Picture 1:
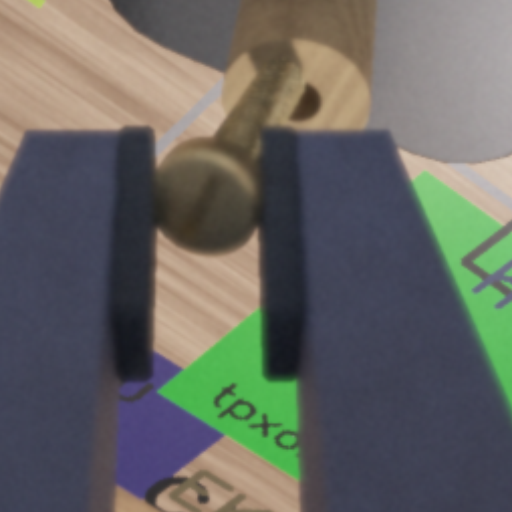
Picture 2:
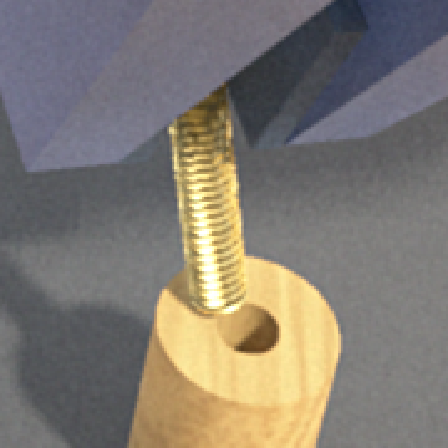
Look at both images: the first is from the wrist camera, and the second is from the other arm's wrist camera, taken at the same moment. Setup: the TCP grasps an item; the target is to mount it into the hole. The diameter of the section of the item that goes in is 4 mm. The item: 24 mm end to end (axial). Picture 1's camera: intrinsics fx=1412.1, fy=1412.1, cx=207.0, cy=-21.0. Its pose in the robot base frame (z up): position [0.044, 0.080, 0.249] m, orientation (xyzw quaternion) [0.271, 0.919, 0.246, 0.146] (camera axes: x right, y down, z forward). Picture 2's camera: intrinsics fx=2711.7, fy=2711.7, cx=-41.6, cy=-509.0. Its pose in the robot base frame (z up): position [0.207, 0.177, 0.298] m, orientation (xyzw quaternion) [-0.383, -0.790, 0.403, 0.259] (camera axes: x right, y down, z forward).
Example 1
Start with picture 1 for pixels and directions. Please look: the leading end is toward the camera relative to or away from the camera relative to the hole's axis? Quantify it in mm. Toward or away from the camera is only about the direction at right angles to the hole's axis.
toward, 2.3 mm

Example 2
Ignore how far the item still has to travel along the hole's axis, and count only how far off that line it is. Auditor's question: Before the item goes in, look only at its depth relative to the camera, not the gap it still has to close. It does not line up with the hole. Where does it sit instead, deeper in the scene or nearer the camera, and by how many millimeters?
Nearer the camera, 2.3 mm

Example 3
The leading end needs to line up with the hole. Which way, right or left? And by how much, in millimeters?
right, 1.4 mm

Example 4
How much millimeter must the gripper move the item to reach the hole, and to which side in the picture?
1.4 mm to the right

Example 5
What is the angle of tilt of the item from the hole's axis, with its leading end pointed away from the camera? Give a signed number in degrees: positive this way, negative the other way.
14.8

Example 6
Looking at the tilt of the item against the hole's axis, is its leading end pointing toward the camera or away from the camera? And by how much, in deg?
away, 14.8°
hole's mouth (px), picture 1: x=295, y=100
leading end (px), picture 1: x=281, y=81
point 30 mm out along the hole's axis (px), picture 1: x=256, y=381
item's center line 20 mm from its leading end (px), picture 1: x=217, y=181
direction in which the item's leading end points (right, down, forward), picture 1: [0.27, -0.27, 0.92]
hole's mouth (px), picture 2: x=248, y=328
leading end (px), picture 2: x=219, y=297
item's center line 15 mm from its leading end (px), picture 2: x=198, y=107
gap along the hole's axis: 0.7 mm
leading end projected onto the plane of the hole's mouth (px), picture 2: x=217, y=303
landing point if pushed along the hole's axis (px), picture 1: x=282, y=76
